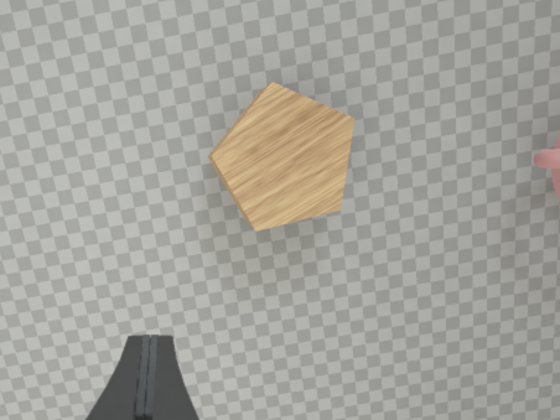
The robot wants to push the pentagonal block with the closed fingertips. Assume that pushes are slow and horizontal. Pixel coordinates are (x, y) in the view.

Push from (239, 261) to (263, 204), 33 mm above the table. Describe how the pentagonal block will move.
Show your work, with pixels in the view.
In the view, it goes mostly up.
The center of mass is at (279, 160). Projected to the push's height, it's at (283, 161).
The push's line passes through the center of mass.
Pushing up, through the center of mass, slides it with almost no turn.
Answer: It slides along with almost no turn.
